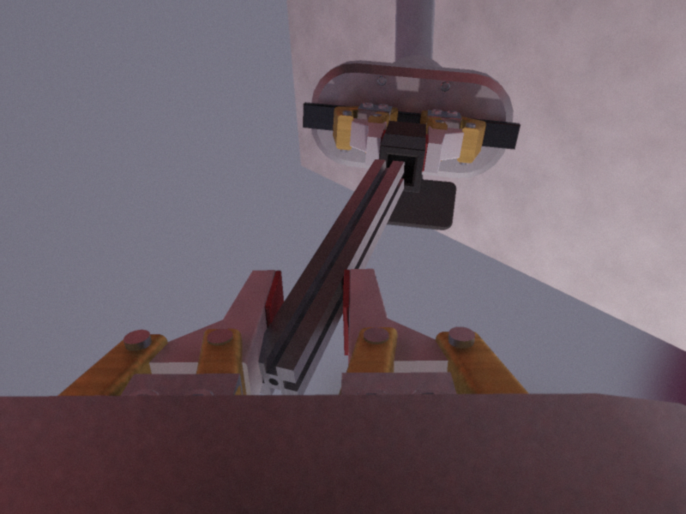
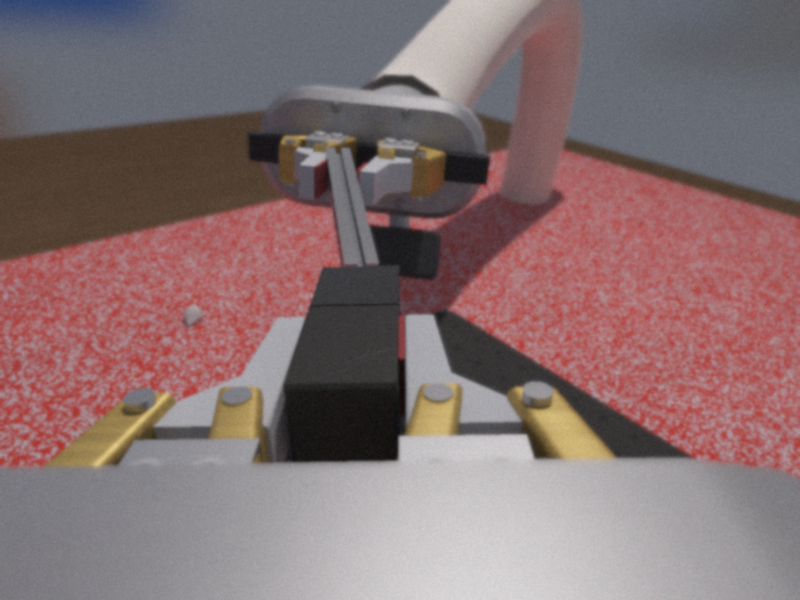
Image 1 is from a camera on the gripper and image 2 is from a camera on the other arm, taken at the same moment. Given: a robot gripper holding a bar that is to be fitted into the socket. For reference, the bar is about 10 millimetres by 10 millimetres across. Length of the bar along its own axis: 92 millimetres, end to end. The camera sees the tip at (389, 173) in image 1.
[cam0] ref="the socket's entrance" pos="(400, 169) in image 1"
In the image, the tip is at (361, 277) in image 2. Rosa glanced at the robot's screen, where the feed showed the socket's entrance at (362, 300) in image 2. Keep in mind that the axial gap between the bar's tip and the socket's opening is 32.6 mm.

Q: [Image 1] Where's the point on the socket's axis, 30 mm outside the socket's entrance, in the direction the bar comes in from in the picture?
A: (395, 194)
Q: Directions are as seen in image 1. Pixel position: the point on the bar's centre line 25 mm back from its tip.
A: (368, 211)
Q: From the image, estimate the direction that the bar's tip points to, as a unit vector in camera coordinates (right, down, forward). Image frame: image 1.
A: [0.33, -0.58, 0.74]
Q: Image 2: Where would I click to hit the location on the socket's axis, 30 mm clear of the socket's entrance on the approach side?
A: (369, 256)
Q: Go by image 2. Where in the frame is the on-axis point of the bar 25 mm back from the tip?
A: (352, 236)
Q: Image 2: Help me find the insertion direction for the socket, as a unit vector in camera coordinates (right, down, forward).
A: [-0.01, 0.43, -0.90]
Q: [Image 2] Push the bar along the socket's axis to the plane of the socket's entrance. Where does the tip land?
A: (352, 328)
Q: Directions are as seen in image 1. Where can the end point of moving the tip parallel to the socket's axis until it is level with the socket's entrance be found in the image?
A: (395, 149)
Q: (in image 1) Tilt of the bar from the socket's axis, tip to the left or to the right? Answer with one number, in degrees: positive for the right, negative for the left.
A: 8
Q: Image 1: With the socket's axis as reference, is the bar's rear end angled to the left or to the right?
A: left
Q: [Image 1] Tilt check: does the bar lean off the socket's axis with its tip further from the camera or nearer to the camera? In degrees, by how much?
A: 12° nearer
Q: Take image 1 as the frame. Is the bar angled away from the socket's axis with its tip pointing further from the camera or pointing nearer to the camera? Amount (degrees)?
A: 12° nearer
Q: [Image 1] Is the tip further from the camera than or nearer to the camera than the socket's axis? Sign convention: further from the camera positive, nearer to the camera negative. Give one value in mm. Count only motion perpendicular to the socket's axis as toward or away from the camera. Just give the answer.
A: -7.6
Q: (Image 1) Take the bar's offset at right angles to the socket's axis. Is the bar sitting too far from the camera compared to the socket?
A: No
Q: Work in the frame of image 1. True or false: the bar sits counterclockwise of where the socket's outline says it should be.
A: True.
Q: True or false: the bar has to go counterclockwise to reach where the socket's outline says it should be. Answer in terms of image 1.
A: False.
